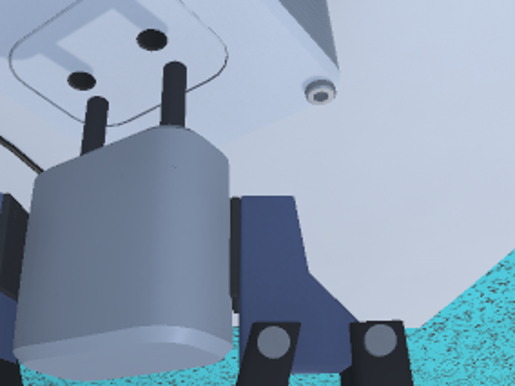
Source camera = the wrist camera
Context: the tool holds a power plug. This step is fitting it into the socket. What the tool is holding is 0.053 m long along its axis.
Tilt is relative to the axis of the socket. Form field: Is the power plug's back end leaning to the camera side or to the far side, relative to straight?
The back end leans 3° to the far side.
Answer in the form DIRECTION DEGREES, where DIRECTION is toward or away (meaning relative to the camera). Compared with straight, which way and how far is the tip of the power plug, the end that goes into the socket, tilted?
toward 3
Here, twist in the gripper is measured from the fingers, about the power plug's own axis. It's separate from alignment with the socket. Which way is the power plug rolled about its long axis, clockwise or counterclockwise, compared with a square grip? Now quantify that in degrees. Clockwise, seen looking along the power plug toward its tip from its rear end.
Counterclockwise, 30°
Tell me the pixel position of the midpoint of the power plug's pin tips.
[135, 84]
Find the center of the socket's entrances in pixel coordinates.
[115, 61]
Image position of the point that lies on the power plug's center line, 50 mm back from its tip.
[117, 343]
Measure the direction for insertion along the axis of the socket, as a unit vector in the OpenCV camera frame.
[-0.05, -0.80, 0.60]
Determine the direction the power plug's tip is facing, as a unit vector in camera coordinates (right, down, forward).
[-0.04, -0.83, 0.56]
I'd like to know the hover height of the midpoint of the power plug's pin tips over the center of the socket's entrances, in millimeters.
5.1 mm
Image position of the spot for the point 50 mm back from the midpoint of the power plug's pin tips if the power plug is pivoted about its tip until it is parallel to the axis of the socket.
[119, 339]
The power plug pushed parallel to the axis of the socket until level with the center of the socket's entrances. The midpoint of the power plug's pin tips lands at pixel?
[136, 64]
